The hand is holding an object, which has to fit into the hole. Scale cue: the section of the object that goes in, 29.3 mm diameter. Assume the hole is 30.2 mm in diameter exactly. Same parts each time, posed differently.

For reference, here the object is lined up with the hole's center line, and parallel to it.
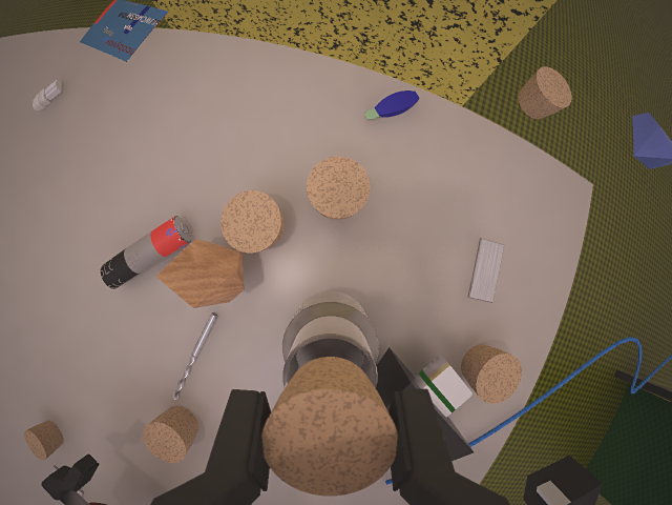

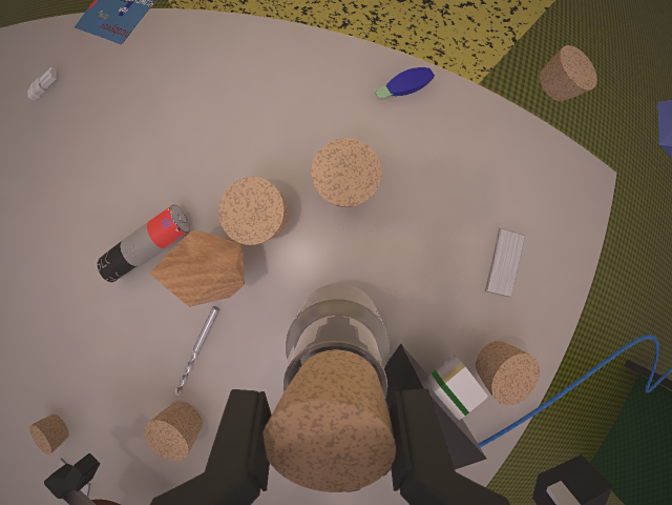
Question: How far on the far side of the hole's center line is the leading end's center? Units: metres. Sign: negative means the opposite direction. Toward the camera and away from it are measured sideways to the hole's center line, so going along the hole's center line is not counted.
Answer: -0.0022
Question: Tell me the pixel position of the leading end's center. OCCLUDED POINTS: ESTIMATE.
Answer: (337, 386)
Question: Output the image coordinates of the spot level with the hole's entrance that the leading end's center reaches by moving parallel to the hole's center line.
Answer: (337, 383)
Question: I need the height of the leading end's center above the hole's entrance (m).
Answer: 0.0019 m

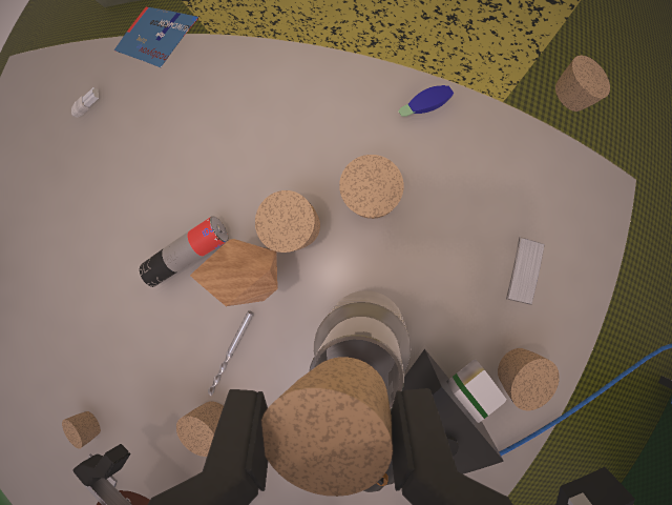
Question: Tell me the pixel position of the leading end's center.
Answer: (345, 395)
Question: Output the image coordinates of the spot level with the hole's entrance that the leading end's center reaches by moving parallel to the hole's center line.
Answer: (349, 380)
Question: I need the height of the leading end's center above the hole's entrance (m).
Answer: 0.0123 m

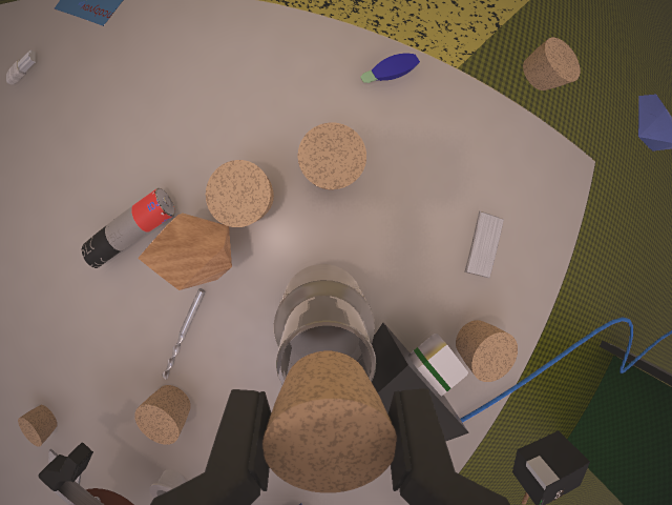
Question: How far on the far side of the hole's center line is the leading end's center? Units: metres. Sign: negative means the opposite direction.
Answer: 0.0026
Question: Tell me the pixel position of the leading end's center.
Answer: (326, 387)
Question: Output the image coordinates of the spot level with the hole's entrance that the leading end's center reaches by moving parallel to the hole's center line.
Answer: (326, 374)
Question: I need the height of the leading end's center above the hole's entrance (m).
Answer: 0.0088 m

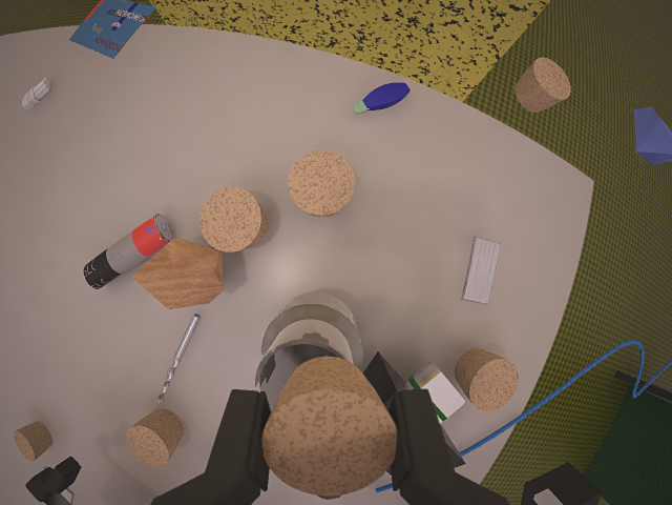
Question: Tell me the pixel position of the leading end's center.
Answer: (327, 394)
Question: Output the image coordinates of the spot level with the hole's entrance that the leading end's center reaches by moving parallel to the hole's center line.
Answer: (327, 388)
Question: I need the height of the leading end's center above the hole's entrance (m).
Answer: 0.0044 m

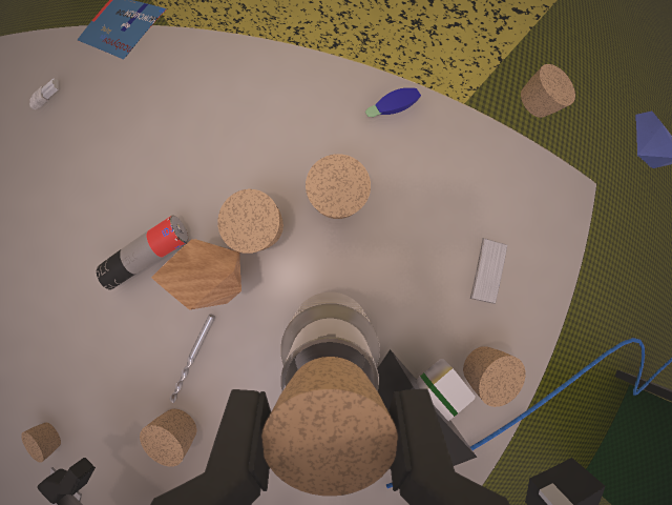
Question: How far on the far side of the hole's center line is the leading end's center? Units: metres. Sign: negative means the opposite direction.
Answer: -0.0001
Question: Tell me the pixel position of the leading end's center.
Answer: (330, 395)
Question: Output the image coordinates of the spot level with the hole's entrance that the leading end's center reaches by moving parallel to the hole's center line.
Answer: (330, 383)
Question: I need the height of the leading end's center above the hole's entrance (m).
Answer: 0.0089 m

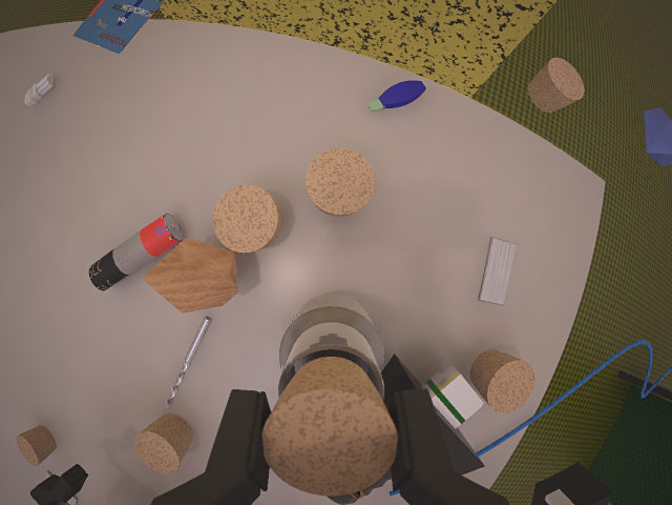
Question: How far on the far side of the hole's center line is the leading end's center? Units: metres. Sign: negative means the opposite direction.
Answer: 0.0000
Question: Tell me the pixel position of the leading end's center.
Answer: (331, 394)
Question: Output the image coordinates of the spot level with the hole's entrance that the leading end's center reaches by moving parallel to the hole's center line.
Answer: (331, 394)
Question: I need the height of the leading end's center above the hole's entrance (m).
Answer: 0.0002 m
